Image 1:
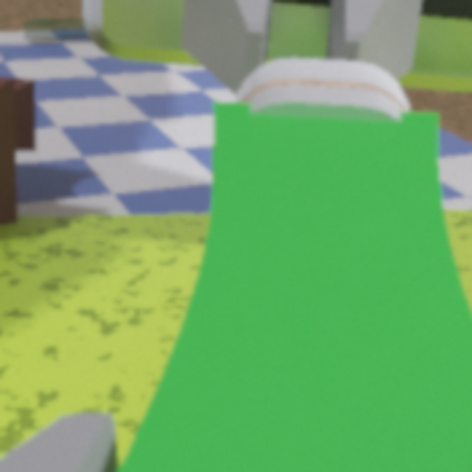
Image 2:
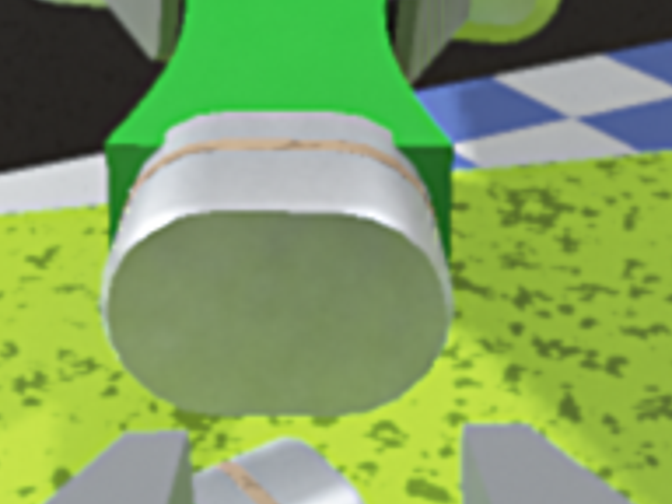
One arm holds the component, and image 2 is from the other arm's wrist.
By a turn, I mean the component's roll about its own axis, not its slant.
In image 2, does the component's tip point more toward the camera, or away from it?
toward
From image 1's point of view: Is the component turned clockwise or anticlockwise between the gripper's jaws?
clockwise
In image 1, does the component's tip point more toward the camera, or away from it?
away
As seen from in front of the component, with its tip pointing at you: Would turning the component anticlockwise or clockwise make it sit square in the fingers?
clockwise
